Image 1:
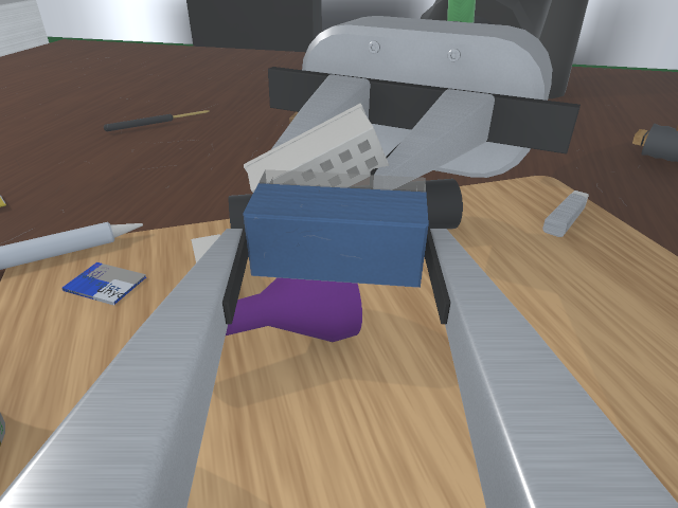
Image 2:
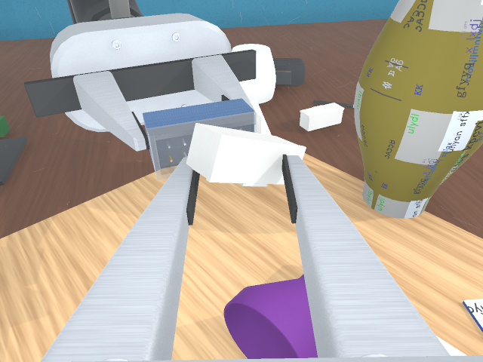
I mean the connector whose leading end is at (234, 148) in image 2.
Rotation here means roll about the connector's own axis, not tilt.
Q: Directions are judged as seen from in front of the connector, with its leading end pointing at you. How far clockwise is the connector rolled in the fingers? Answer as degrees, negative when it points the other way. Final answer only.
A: -21
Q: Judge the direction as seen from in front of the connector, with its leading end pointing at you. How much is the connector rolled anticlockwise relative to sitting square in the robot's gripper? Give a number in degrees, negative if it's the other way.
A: 21
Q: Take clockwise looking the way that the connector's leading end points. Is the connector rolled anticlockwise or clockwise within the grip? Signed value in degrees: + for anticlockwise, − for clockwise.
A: -21
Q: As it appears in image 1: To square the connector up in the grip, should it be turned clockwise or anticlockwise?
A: Clockwise
